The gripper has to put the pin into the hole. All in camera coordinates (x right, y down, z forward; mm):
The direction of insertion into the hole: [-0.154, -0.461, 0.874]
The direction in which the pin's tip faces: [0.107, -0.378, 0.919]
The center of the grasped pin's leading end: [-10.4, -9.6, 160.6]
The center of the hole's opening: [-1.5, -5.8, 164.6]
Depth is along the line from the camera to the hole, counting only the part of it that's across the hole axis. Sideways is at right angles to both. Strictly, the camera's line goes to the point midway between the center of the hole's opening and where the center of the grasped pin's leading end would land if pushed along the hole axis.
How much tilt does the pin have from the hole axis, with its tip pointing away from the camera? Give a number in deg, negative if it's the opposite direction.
9

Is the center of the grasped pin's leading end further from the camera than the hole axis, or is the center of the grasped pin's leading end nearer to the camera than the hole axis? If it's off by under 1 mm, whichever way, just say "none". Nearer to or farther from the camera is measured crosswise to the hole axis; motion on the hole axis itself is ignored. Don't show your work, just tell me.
Nearer

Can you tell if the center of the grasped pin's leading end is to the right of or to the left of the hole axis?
Left

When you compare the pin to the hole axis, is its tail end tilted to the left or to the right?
Left
